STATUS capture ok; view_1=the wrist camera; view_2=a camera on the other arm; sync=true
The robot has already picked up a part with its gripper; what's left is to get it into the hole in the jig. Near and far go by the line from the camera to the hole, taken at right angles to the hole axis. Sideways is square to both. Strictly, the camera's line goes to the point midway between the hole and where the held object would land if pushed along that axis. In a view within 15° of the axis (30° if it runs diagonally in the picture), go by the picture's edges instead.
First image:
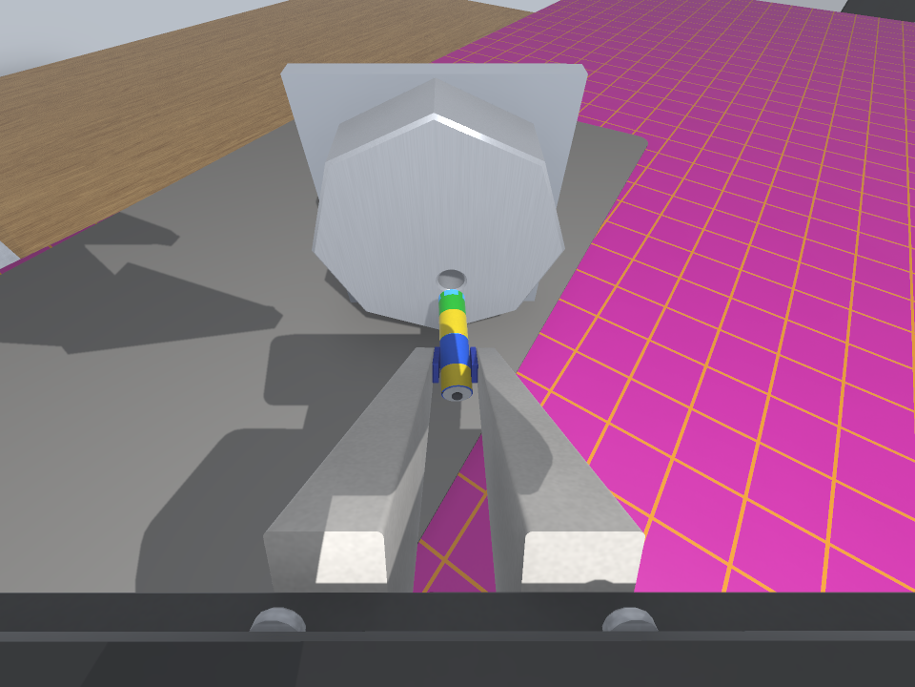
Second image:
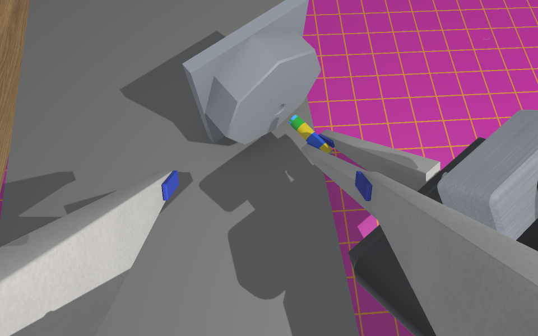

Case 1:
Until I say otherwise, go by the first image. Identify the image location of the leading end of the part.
(451, 298)
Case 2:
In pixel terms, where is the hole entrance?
(451, 281)
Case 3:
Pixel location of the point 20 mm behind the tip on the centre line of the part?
(453, 337)
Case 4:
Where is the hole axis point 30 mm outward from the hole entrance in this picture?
(452, 335)
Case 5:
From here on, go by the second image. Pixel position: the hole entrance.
(279, 109)
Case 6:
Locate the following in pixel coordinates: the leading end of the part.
(292, 118)
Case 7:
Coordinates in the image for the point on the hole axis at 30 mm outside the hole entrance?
(302, 133)
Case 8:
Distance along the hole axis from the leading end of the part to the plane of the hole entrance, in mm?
16.2 mm
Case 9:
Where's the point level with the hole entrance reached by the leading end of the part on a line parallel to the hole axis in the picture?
(280, 105)
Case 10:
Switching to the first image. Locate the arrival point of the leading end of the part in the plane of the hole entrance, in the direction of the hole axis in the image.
(451, 270)
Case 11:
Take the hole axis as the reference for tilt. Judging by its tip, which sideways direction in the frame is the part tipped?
Left
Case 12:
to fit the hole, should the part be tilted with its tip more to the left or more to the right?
right
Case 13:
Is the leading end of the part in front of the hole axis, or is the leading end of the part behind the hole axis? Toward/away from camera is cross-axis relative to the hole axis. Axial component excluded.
in front
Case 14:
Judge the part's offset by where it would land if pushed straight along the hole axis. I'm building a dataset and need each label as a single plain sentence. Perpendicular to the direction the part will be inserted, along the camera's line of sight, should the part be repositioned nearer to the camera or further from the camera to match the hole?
It should be repositioned further from the camera.
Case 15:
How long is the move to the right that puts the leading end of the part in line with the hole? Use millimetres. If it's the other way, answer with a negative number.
0.0
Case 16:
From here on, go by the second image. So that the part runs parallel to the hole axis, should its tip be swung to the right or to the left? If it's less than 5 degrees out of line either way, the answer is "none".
none
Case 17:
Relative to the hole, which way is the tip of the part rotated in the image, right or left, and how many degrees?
Left, 2 degrees
